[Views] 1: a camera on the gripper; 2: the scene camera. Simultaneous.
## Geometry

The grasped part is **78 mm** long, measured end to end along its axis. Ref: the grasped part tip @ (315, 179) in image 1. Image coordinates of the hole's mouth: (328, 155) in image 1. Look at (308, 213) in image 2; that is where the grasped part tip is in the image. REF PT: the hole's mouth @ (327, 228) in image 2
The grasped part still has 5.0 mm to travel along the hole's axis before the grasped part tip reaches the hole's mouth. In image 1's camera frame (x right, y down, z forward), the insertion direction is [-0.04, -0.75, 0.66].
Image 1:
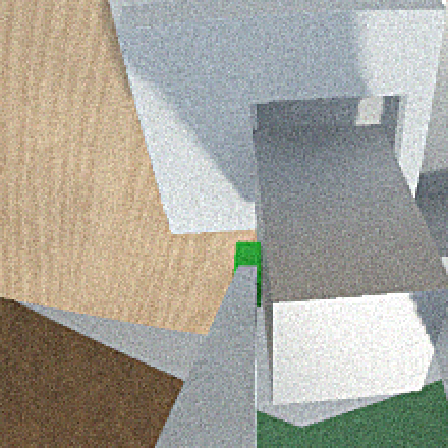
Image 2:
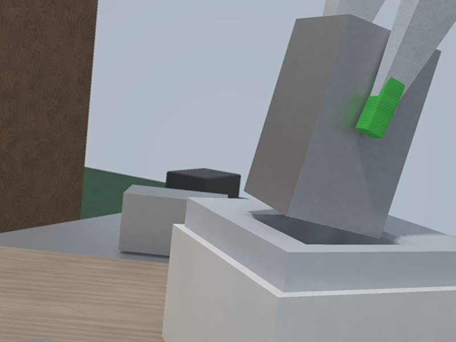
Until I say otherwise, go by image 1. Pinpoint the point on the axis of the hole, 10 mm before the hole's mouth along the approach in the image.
(331, 175)

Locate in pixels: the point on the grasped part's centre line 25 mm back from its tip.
(326, 223)

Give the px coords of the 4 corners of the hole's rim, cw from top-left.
(255, 106), (401, 98), (388, 196), (264, 204)

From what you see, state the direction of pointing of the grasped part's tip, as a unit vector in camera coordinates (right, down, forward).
[-0.07, -0.61, 0.79]

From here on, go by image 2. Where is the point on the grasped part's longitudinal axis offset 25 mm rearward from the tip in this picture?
(326, 157)

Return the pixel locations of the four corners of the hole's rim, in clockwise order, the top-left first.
(250, 214), (342, 216), (411, 243), (308, 243)

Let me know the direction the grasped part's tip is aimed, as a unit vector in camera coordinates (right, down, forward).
[-0.29, 0.95, 0.08]

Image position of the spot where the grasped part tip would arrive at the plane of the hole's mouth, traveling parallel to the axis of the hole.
(307, 225)

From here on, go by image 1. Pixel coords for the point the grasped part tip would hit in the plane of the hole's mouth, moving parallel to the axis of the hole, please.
(314, 169)

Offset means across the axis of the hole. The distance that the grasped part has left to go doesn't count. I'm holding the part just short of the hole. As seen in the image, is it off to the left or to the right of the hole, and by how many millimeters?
To the left, 6.0 mm

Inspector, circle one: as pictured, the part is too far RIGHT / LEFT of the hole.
Left

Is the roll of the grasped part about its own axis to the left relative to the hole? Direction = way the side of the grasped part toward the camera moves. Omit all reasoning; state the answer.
no

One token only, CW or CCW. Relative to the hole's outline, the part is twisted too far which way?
CW

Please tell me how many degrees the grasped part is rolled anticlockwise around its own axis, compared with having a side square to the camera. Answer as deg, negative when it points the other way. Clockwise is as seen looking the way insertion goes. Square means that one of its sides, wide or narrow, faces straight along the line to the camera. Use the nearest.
-14

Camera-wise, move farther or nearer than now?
Nearer

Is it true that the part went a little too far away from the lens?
Yes

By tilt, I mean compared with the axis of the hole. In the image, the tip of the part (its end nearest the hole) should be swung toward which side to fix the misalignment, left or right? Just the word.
right

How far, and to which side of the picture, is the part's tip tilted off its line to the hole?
4° to the left

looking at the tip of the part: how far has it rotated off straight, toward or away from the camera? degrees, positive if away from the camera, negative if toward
+10°

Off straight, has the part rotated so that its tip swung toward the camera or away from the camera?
Away from the camera
